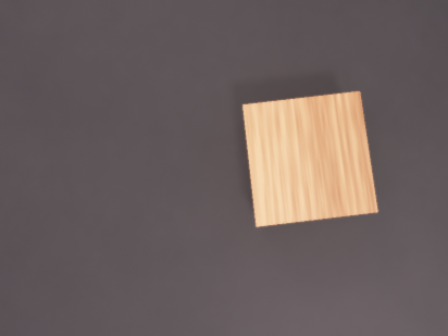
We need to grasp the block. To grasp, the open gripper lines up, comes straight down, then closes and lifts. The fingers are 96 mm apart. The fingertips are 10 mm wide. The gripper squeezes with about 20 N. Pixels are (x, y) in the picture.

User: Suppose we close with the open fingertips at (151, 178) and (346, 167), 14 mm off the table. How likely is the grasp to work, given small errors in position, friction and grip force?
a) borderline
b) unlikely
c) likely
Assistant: b
